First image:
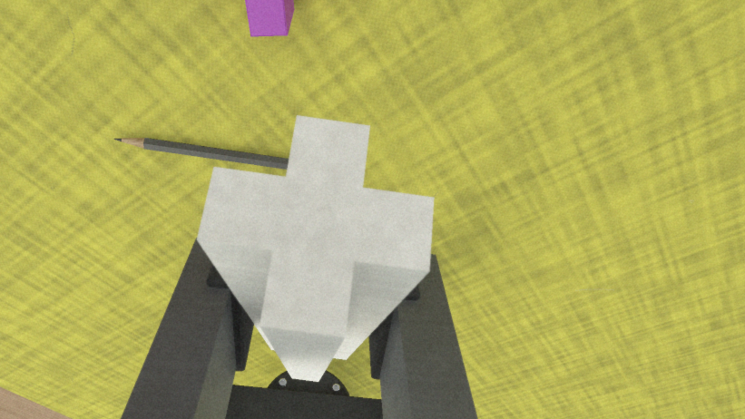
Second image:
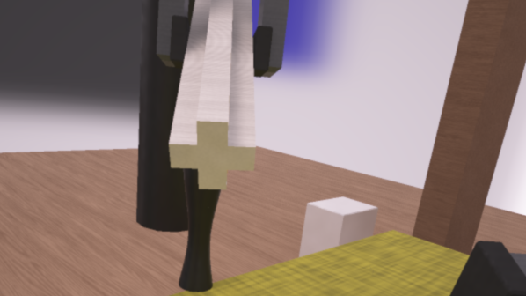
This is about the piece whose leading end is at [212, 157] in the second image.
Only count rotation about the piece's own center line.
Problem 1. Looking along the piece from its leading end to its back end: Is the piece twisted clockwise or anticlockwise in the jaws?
anticlockwise
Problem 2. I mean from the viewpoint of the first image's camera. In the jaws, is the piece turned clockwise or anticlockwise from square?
clockwise
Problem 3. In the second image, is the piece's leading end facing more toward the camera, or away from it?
toward
